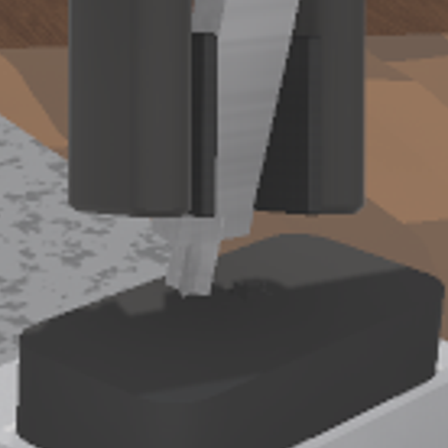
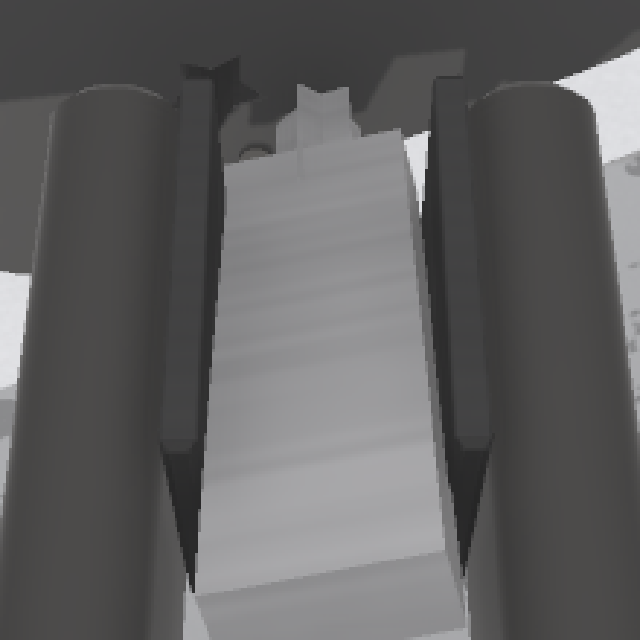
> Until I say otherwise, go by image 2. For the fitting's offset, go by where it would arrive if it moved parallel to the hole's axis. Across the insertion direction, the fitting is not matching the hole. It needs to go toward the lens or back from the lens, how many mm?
Toward the lens, 2.2 mm.
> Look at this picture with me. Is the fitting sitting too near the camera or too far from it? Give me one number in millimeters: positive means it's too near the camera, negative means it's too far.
-2.2 mm
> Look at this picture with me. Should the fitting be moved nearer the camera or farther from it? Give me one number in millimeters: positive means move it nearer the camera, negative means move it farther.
+2.2 mm
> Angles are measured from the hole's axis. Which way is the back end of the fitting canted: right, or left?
It's canted left.
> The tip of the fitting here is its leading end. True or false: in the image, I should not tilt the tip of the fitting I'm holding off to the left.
False
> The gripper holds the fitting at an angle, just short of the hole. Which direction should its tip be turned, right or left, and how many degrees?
Left, 4 degrees
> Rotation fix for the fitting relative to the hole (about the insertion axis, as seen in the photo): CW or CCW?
CCW
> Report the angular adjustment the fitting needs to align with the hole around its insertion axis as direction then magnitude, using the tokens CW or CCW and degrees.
CCW 10
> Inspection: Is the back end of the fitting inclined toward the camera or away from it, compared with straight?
The back end is inclined 7° toward the camera.
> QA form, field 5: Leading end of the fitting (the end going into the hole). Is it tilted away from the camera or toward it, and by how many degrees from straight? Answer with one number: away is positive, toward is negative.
7°
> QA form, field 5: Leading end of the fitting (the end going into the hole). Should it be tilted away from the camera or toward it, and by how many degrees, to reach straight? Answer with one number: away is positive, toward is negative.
-7°
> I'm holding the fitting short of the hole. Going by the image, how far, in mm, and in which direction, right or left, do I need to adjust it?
6.1 mm, left
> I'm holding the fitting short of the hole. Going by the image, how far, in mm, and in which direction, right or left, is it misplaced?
6.1 mm, right
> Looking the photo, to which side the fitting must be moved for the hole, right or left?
Left
